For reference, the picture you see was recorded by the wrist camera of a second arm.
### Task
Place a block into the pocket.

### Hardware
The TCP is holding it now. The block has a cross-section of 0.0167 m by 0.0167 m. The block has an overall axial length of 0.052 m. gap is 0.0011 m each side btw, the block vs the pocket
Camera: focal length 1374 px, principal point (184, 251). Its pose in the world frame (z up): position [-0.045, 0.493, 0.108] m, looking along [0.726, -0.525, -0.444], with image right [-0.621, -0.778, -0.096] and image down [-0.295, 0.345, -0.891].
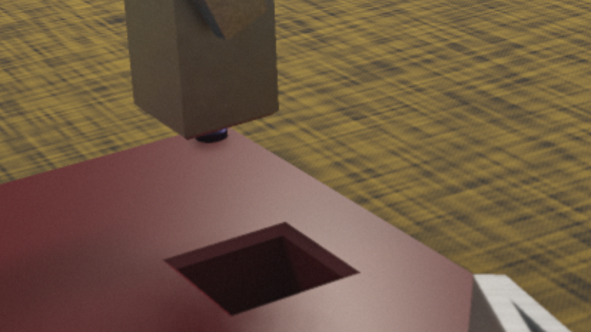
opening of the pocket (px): (259, 266)
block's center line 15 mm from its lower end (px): (199, 21)
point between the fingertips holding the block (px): (205, 8)
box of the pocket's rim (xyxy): [175, 227, 347, 309]
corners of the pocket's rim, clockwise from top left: (175, 260), (282, 227), (347, 271), (234, 309)
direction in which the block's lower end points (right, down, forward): [0.07, 0.87, 0.48]

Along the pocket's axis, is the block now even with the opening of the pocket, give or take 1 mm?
no
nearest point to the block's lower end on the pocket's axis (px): (250, 159)
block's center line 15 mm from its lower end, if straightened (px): (197, 20)

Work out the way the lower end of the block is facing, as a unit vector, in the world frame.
[0.05, -0.01, -1.00]

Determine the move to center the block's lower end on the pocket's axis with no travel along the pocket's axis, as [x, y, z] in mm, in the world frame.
[-20.0, 8.0, 0.0]

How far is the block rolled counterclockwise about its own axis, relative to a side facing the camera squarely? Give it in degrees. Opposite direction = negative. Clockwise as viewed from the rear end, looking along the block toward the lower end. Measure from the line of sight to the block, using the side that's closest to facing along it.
28

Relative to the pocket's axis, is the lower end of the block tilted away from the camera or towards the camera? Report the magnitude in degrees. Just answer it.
away, 2 deg

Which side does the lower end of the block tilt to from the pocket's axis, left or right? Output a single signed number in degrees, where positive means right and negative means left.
-1

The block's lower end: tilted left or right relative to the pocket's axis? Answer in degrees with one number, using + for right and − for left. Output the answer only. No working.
-1

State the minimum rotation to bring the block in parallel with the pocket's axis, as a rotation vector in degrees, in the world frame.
[1, 3, 0]

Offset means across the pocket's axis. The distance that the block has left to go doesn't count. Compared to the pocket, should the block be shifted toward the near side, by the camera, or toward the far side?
Toward the near side, 20.7 mm.

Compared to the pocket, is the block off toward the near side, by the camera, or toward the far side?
Toward the far side, 20.7 mm.

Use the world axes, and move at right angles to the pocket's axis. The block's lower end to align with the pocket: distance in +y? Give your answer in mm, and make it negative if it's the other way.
8.0

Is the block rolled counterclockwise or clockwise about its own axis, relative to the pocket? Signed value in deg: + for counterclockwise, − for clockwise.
2
